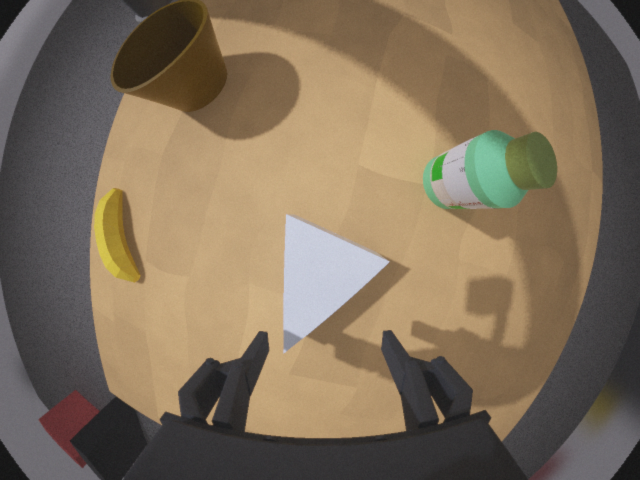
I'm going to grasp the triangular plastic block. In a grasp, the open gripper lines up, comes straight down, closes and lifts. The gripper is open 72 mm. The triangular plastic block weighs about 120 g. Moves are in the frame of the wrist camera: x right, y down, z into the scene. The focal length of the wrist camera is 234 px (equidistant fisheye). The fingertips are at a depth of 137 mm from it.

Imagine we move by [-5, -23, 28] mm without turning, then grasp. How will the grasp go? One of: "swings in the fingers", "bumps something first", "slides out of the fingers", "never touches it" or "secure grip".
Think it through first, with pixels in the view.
Open fingertips: [268, 296] and [367, 296]
Their height above the table: 24 mm
Way in: clear.
The fingers overlap it by 16 mm from their tips.
Width at the pads: 45 mm
Once gripped, the pads press on it about 20° from head-on.
Weight: about 120 g
Center of mass: [319, 273], 17 mm horizontally from the middle of where it's gripped
The pads can hold that.
Answer: secure grip

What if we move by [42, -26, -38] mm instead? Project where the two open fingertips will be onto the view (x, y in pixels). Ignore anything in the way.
[340, 326] and [476, 313]

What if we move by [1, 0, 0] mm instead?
[270, 341] and [383, 340]

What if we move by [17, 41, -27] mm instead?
[293, 417] and [412, 410]

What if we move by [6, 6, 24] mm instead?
[283, 335] and [381, 334]

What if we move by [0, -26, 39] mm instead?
[277, 290] and [370, 289]

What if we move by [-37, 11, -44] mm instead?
[188, 384] and [325, 400]
